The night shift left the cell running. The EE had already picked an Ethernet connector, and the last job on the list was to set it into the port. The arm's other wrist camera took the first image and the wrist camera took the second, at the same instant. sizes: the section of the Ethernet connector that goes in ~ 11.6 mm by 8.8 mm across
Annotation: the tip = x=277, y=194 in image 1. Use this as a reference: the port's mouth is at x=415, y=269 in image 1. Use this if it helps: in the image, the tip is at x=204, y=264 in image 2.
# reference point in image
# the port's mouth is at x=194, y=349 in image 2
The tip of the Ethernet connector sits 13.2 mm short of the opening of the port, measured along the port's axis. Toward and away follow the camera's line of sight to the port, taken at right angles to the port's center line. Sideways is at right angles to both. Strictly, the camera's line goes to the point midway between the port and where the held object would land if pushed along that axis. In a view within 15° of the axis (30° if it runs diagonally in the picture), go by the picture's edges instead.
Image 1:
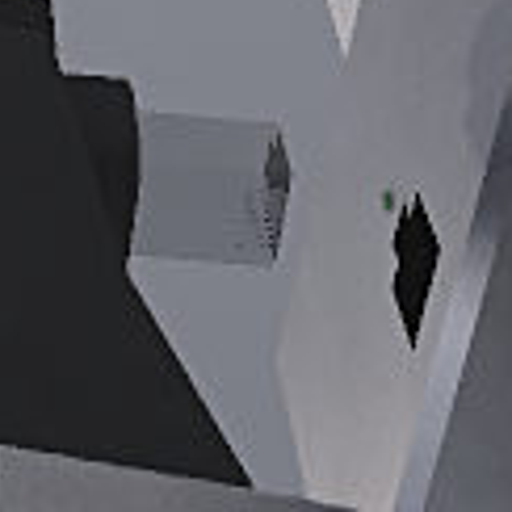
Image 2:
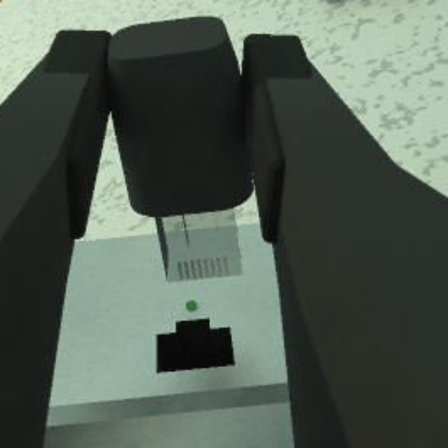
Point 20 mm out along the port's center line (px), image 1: x=210, y=244
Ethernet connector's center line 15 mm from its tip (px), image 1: x=126, y=181
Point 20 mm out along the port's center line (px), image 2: x=181, y=251
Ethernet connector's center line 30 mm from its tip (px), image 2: x=177, y=97
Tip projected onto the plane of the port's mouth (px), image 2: x=211, y=326
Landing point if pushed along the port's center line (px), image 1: x=409, y=210

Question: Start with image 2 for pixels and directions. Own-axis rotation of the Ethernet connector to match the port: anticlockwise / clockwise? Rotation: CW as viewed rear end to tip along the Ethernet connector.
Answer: Anticlockwise

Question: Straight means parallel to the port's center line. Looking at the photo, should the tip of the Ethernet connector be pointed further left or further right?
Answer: It should be pointed further left.

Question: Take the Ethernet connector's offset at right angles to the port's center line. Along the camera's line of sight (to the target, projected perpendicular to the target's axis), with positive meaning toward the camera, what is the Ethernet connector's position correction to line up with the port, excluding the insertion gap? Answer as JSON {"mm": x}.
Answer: {"mm": 4}

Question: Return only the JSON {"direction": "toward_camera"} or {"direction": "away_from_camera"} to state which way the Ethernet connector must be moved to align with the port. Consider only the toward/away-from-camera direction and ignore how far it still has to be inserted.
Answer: {"direction": "toward_camera"}

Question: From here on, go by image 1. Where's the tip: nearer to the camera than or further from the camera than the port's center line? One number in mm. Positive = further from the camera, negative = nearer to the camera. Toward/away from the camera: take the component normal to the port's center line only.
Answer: 1

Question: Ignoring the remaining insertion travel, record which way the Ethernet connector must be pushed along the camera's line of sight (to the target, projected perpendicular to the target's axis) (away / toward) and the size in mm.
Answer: Toward, 1 mm
